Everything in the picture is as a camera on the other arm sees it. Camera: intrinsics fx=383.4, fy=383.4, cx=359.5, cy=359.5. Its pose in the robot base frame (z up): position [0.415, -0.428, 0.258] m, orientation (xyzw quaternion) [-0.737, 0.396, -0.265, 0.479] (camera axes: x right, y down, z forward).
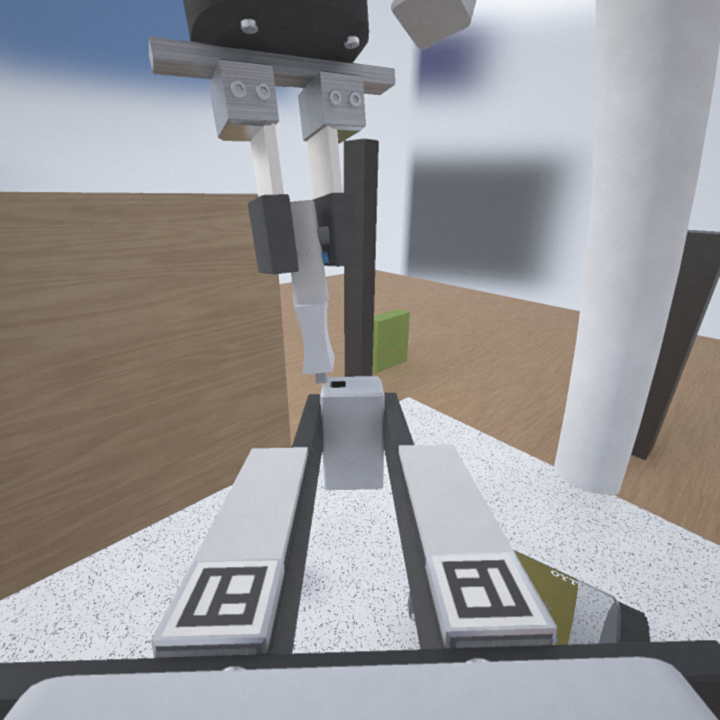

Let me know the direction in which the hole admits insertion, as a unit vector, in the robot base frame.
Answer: [-0.11, -0.10, -0.99]

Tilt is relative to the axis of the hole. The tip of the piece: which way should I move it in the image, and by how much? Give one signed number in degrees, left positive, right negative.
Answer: 4°

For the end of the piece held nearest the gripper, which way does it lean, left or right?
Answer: left

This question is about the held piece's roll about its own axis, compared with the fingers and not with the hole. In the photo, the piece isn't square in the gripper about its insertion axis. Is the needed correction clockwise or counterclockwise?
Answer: Counterclockwise

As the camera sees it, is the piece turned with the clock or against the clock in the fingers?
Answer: with

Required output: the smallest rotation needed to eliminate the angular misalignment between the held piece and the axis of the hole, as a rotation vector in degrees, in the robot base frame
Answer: [2, 4, -1]

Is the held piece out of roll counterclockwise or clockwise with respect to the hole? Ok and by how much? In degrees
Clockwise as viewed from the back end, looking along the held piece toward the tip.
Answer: Unclear from this view: somewhere between 15° clockwise and 13° counterclockwise. A closer look or another angle would help.

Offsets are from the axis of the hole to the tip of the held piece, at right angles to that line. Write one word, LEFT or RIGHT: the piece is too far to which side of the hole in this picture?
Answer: LEFT

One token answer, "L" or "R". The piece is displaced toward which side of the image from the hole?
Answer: L

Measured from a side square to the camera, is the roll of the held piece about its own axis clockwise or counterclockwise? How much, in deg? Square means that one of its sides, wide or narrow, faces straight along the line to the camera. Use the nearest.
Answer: Can't tell exactly from this view: probably between 20° clockwise and 8° counterclockwise. A closer look or another angle would help.

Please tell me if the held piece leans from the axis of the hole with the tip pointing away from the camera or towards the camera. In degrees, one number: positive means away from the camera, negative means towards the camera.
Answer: 2

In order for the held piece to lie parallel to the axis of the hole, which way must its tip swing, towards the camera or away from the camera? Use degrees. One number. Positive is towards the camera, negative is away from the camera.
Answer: 2

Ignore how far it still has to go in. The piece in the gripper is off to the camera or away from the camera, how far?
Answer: Away from the camera, 5.2 mm.
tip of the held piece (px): [321, 380]
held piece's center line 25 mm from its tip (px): [314, 326]
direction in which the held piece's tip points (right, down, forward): [0.08, 0.95, 0.30]
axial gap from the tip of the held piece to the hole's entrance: 0.4 mm
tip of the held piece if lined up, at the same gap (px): [338, 383]
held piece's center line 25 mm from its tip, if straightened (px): [319, 325]
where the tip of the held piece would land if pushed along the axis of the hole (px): [321, 381]
